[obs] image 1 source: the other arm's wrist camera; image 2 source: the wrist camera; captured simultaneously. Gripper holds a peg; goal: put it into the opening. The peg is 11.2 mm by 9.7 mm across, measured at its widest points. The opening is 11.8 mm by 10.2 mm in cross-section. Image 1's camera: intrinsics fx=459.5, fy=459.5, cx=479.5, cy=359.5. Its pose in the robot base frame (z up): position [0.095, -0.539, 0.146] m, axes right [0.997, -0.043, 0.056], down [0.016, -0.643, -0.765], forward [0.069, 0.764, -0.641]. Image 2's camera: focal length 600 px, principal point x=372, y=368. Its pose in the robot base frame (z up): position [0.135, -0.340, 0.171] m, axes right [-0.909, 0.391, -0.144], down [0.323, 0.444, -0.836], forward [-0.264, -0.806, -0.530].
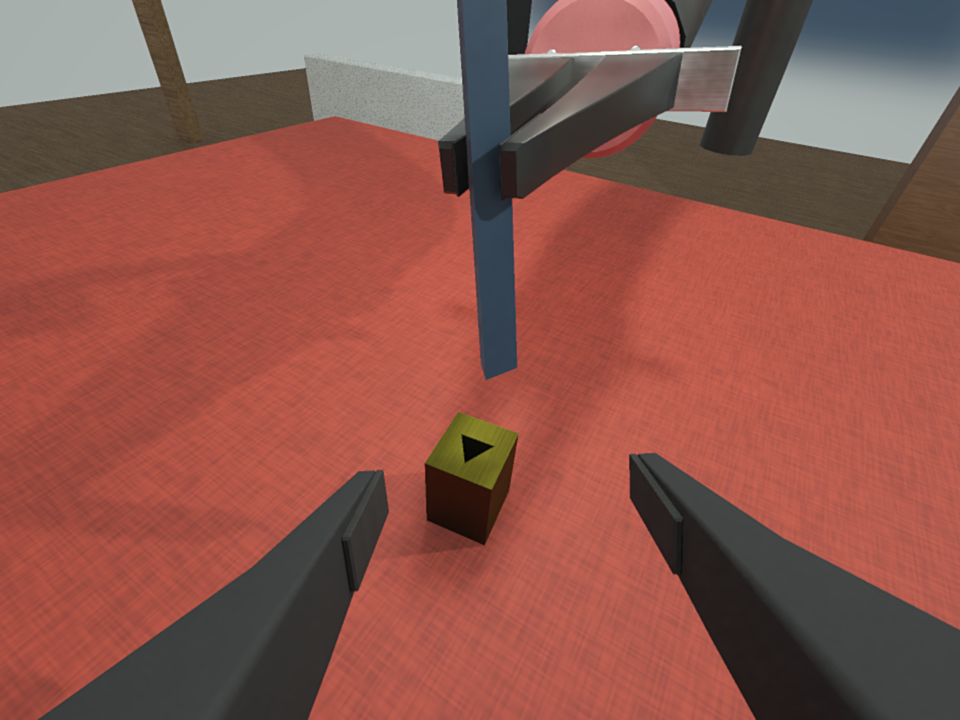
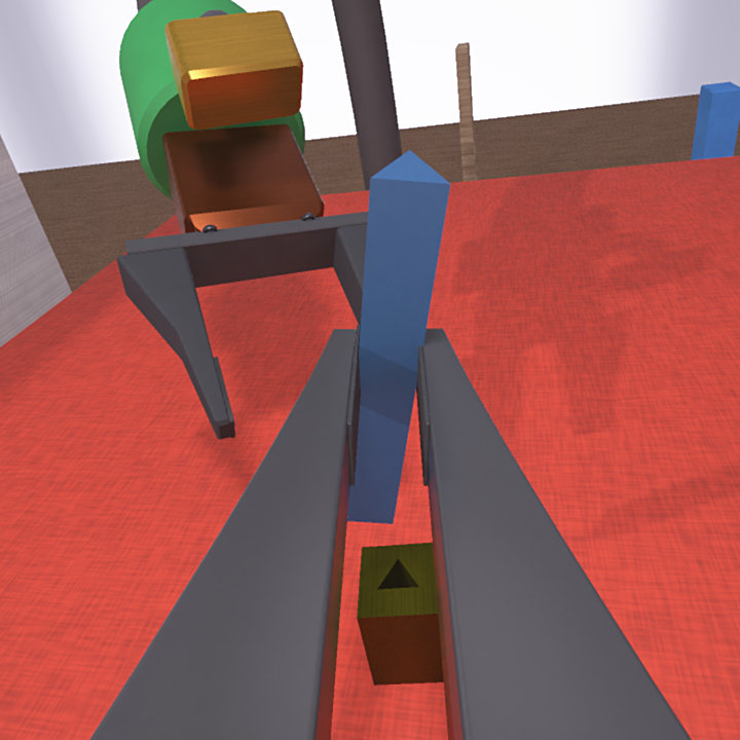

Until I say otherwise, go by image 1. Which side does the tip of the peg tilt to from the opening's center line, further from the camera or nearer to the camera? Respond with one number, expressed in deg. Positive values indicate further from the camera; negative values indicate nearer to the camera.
-16
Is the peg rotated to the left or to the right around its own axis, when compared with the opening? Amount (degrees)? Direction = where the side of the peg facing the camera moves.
0°
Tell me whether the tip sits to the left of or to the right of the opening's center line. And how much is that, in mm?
Right, 4.2 mm
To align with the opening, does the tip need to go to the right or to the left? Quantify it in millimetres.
Left, 4.2 mm
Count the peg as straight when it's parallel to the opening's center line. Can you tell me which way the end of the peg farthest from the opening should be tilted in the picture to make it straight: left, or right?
Right
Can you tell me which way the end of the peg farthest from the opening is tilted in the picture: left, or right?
Left
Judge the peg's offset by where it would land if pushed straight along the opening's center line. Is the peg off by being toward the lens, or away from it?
Away from the lens, 2.6 mm.
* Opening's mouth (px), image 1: x=473, y=447
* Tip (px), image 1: x=494, y=370
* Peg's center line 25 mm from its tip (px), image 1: x=489, y=281
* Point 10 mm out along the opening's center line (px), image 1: x=475, y=426
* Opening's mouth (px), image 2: x=398, y=578
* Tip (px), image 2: x=370, y=511
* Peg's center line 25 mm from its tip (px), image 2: x=377, y=449
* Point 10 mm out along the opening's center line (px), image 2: x=393, y=554
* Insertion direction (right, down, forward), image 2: [0.14, 0.84, 0.53]
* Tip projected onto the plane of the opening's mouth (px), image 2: x=386, y=590
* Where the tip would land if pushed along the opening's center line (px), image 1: x=487, y=442
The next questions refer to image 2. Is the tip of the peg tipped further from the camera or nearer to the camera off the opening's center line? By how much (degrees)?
Further, 14°
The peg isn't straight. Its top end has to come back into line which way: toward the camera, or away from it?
away
